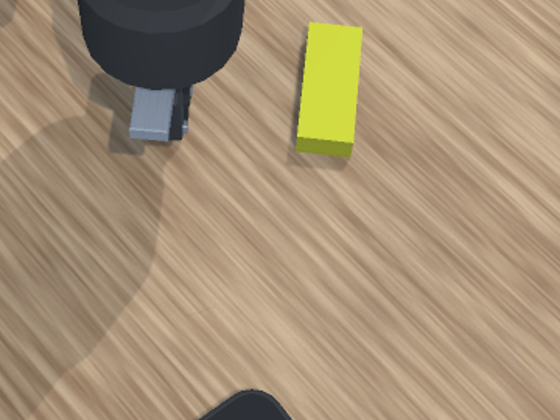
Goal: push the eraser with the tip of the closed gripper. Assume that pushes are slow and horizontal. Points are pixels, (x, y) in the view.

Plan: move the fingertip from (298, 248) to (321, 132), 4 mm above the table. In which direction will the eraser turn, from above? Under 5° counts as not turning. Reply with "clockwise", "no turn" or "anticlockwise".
no turn
